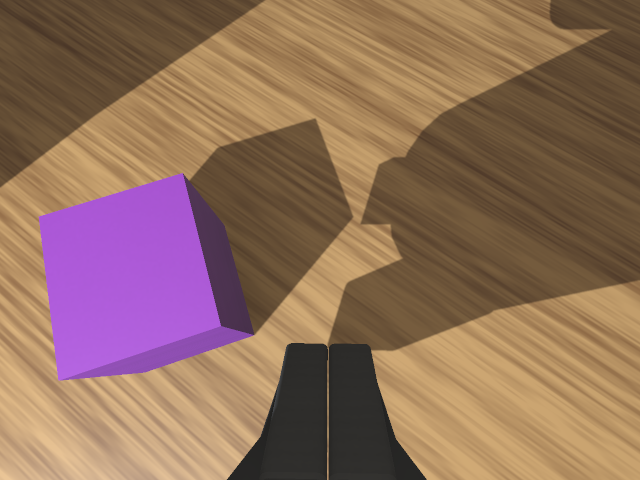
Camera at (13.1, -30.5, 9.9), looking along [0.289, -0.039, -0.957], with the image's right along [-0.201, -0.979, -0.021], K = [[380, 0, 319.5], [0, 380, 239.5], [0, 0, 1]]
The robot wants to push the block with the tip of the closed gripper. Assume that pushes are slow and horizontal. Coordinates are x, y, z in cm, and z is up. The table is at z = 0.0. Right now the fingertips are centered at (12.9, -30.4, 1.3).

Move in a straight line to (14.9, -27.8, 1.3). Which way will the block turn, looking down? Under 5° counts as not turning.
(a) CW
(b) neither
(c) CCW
b

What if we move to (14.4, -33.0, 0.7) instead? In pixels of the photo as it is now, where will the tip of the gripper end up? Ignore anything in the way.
(416, 279)
